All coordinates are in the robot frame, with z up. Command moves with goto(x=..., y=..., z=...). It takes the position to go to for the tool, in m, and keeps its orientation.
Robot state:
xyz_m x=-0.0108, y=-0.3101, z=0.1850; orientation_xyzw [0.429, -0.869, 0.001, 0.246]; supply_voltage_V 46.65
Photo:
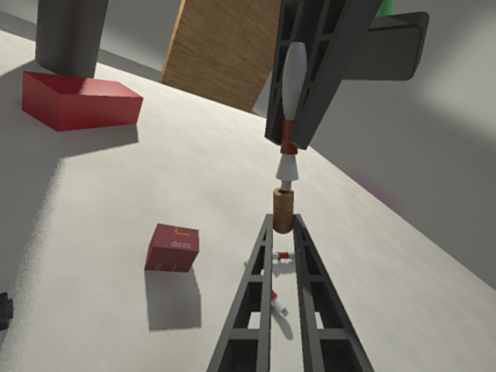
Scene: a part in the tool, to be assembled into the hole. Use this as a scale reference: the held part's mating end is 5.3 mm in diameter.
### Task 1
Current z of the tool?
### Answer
0.1850
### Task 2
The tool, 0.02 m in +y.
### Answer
goto(x=-0.0108, y=-0.2901, z=0.1850)
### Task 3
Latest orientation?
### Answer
[0.429, -0.869, 0.001, 0.246]
